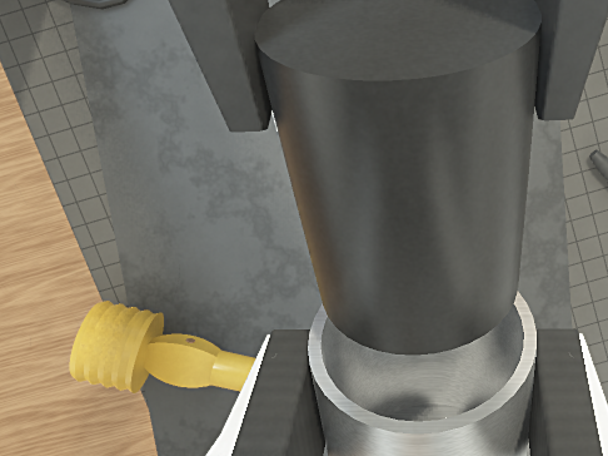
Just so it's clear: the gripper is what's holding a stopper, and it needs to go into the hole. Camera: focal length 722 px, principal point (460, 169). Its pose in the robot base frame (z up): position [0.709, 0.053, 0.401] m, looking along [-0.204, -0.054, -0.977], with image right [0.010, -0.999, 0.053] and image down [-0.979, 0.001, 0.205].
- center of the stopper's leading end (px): (420, 279)
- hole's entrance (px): (422, 332)
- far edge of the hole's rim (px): (419, 262)
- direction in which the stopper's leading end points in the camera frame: [0.03, 0.83, 0.55]
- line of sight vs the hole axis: 41°
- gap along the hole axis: 1.13 cm
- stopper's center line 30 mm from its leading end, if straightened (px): (411, 101)
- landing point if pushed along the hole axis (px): (422, 332)
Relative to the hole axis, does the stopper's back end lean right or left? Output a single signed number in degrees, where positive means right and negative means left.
-1
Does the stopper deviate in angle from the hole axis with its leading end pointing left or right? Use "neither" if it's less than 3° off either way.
neither
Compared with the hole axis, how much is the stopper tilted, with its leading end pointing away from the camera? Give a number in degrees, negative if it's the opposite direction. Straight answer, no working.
-3
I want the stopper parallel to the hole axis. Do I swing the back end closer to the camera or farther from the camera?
closer
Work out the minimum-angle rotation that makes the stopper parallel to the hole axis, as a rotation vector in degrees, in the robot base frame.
[1, -3, -1]
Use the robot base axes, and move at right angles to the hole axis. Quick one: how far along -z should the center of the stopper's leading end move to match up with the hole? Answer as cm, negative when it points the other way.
-0.01
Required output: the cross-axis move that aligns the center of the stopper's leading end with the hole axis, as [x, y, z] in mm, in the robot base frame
[0.0, 0.0, 0.1]
